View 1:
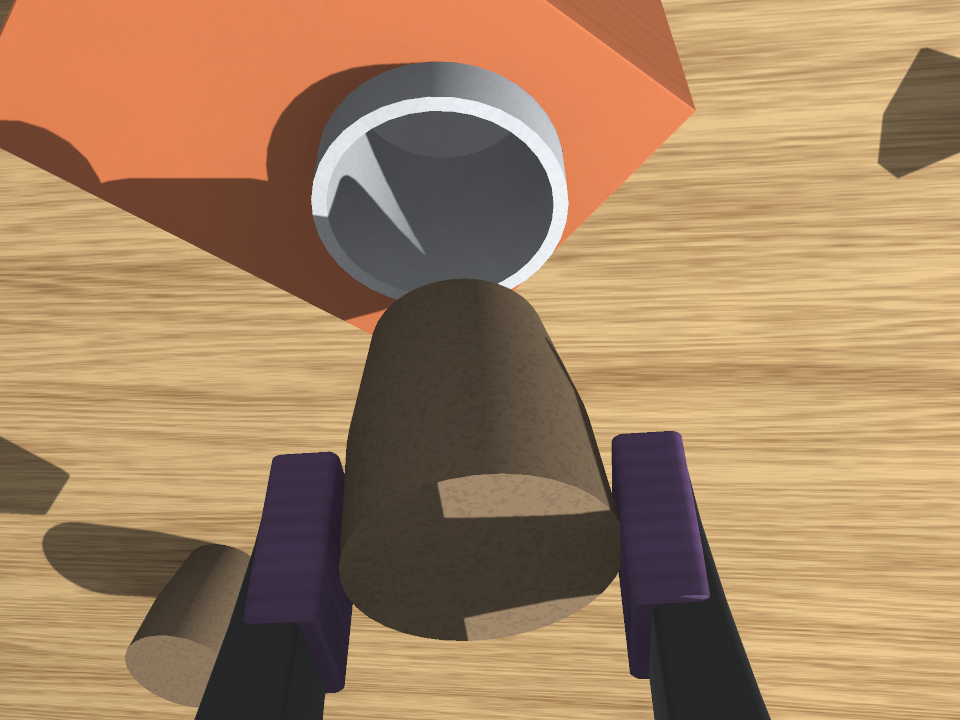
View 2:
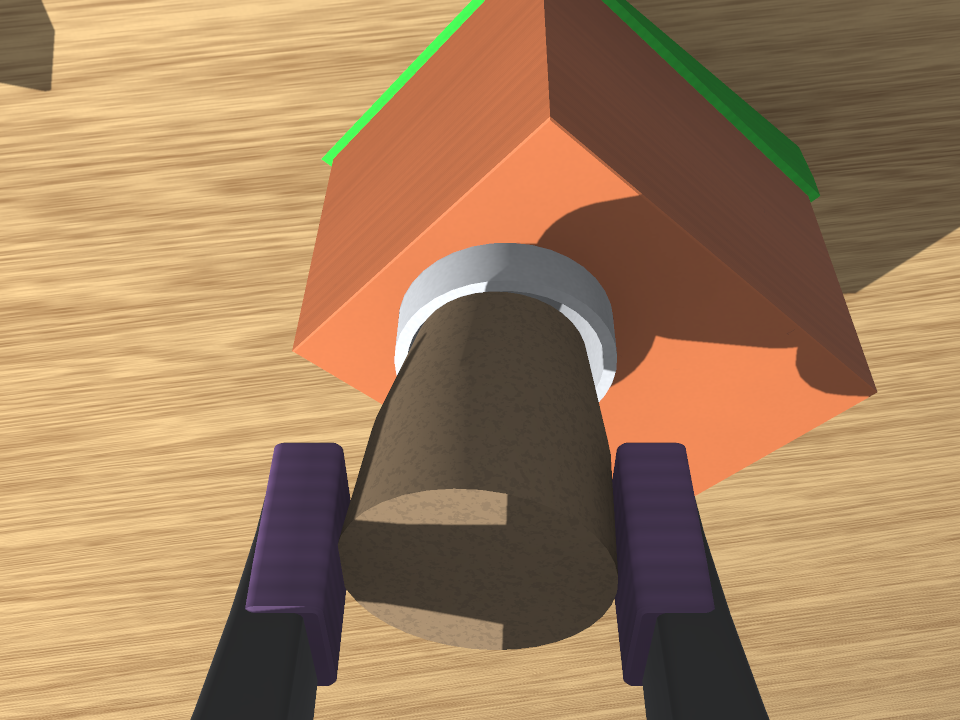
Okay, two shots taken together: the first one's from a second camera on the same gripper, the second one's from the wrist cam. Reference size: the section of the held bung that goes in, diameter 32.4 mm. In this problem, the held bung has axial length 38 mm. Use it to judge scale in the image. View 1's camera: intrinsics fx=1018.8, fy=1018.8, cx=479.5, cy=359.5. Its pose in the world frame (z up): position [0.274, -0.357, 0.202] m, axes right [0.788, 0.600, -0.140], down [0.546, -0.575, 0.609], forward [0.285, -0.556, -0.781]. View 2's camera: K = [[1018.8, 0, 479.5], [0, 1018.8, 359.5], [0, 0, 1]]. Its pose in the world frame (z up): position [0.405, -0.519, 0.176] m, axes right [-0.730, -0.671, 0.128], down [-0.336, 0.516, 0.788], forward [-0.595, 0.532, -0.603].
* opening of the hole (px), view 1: [440, 210]
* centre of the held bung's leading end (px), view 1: [458, 345]
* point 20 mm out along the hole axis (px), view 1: [439, 302]
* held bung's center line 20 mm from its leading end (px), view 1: [470, 449]
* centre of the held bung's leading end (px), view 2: [501, 356]
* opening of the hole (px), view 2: [505, 365]
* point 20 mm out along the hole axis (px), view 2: [505, 457]
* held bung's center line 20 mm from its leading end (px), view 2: [488, 460]
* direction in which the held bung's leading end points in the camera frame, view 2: [0.10, -0.70, 0.71]
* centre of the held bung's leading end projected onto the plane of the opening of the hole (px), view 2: [501, 298]
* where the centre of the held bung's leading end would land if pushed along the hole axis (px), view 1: [457, 287]
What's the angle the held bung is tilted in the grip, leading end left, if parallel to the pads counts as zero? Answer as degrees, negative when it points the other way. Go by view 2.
-5.5
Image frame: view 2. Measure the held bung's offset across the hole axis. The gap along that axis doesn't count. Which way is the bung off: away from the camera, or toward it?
toward
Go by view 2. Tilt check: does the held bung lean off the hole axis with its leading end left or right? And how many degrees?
4.4 degrees right
